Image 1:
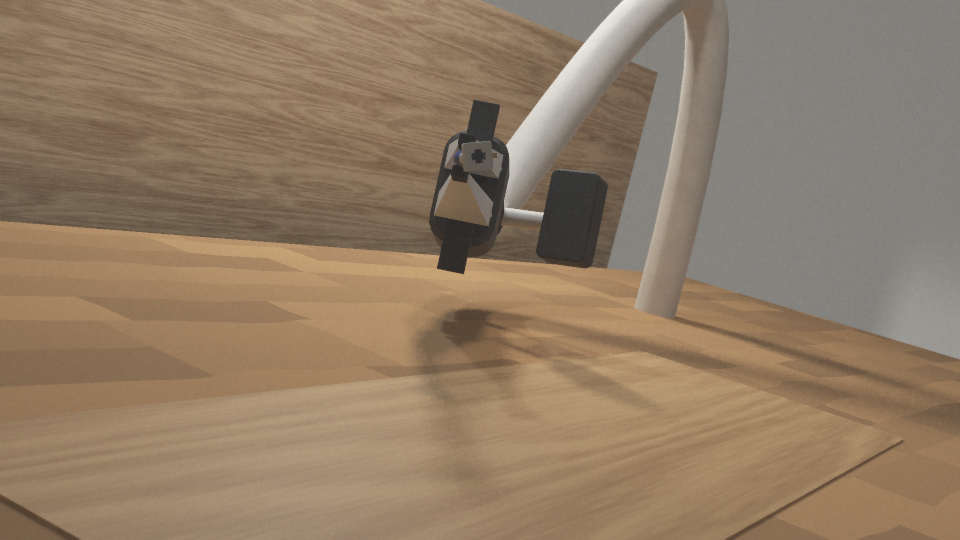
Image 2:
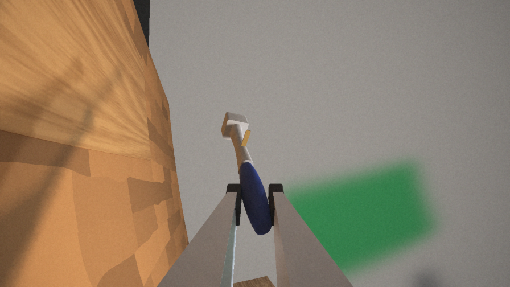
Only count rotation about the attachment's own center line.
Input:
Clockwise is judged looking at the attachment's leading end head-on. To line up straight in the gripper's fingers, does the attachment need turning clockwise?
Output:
yes
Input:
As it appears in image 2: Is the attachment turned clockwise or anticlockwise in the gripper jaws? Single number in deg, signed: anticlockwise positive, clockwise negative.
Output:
-18
